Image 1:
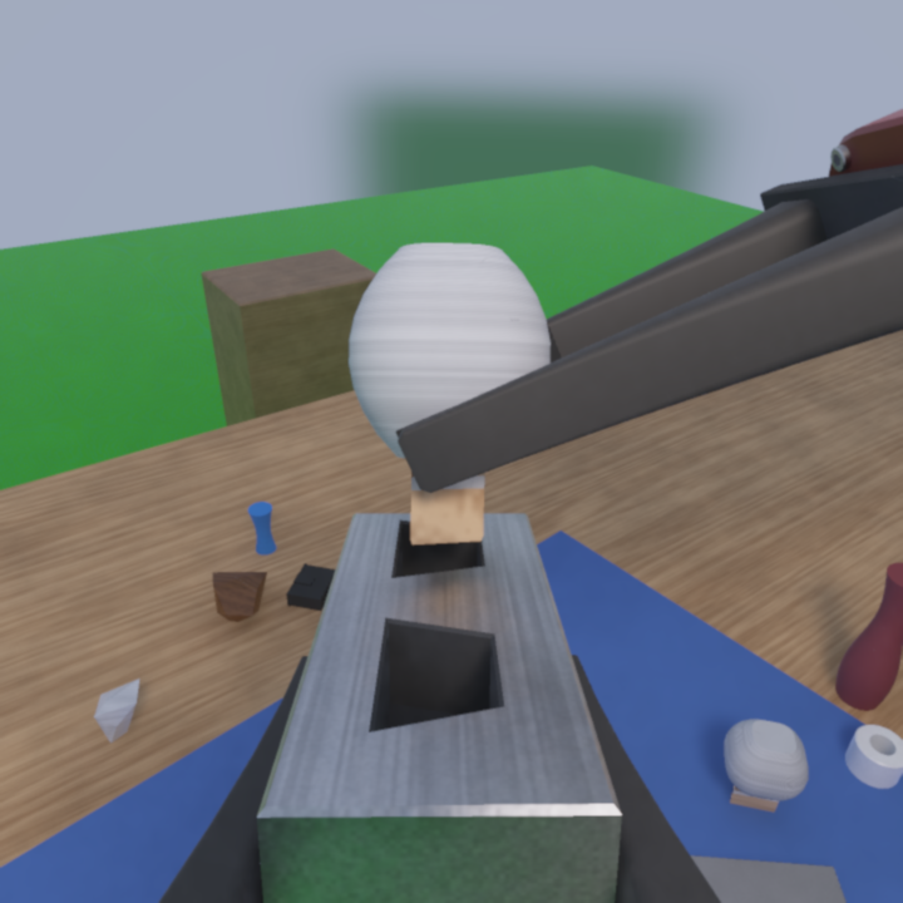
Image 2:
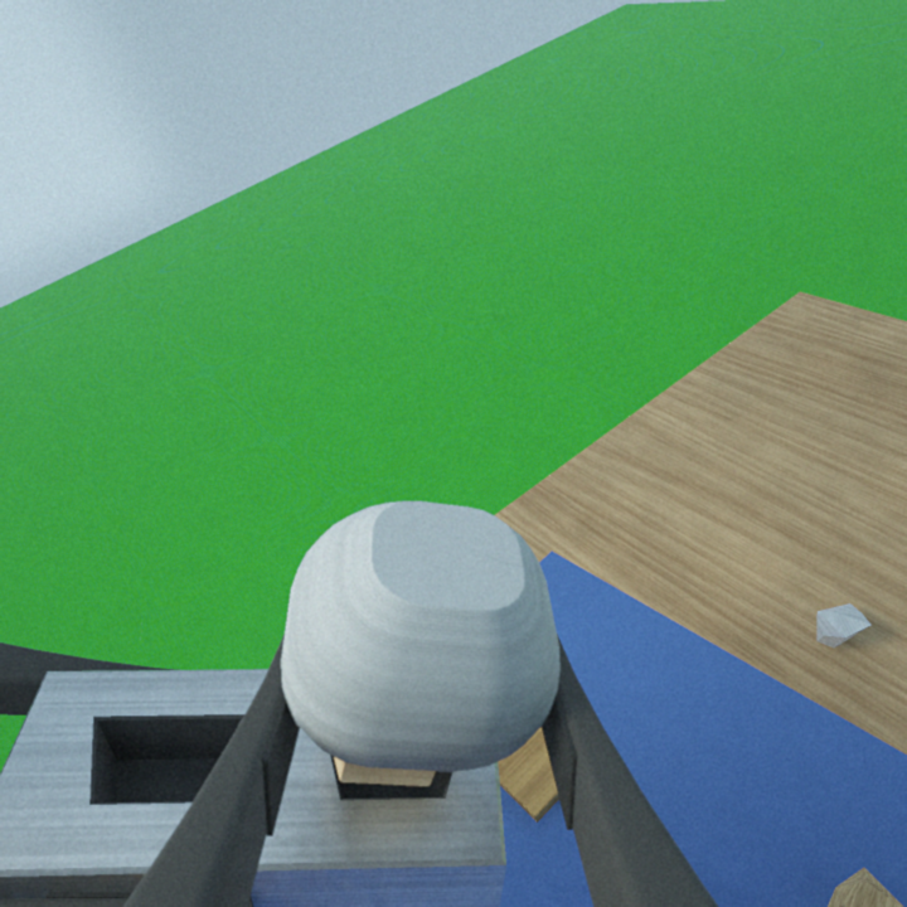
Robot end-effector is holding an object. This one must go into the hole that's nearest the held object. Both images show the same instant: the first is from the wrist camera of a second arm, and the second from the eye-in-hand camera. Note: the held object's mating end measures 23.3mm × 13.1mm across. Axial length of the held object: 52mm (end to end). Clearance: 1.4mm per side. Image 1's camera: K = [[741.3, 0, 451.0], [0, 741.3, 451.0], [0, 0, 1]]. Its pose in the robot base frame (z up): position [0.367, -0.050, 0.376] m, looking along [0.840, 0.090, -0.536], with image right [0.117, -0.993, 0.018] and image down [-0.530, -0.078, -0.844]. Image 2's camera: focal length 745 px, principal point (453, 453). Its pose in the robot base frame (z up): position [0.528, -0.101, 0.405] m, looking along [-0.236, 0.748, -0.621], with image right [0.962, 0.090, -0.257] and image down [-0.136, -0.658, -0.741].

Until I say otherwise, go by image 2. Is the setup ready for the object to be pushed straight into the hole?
No. Swing the object's rear end 11° to the left, pivoting on its tip. Shift the object 2 mm to the right and 1 mm further from the camera. Then slide it straight in.
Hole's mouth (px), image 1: (439, 546)
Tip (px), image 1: (445, 532)
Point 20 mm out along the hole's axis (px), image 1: (439, 447)
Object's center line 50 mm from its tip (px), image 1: (449, 266)
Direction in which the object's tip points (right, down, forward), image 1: [-0.02, 1.00, 0.08]
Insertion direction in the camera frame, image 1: [-0.01, 0.96, 0.27]
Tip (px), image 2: (384, 749)
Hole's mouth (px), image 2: (394, 753)
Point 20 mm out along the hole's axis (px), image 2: (391, 690)
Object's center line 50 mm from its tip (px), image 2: (444, 563)
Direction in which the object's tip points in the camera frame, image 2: [-0.22, 0.75, 0.62]
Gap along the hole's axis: 3 mm
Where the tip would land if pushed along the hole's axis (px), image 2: (385, 759)
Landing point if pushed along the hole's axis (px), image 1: (445, 549)
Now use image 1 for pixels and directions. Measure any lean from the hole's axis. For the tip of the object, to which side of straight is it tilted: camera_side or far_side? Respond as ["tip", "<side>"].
["tip", "camera_side"]
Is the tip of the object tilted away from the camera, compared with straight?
No
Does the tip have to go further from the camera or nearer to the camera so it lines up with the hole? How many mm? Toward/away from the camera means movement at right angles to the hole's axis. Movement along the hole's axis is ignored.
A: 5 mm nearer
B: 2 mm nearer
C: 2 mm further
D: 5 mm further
C
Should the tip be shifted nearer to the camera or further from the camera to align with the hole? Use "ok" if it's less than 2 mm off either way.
ok
